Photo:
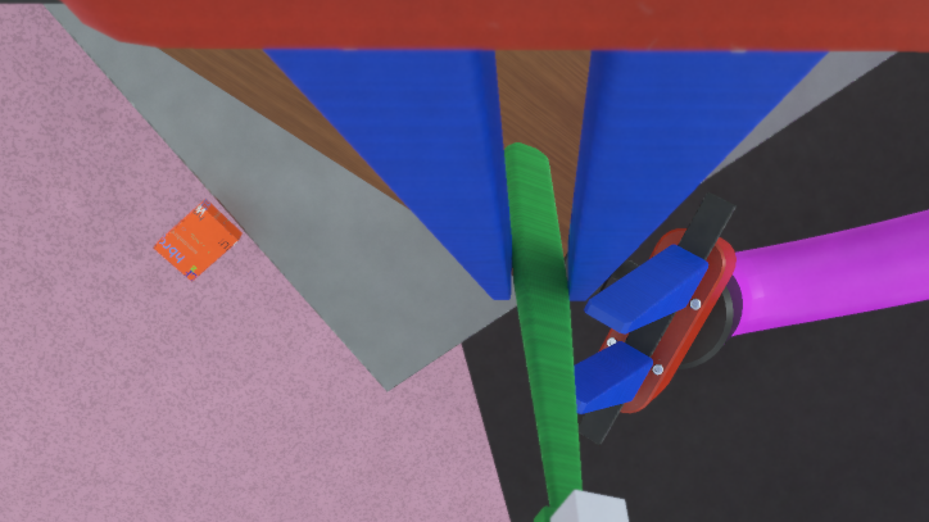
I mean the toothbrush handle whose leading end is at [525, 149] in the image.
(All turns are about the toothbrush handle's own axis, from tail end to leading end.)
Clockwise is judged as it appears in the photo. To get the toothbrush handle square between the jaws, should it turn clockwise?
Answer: no
